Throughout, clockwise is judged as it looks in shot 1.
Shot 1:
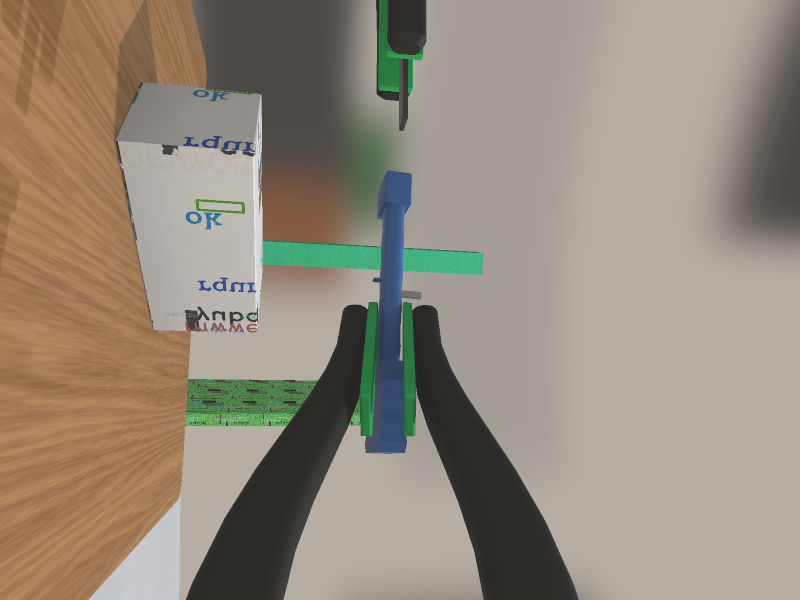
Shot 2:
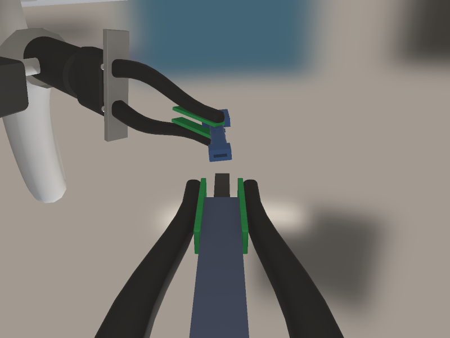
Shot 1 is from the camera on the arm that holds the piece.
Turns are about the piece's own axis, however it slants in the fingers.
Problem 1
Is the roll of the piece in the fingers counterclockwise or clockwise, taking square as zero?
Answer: Clockwise
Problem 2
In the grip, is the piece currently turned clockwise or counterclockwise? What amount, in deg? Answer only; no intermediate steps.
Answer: Clockwise, 13°
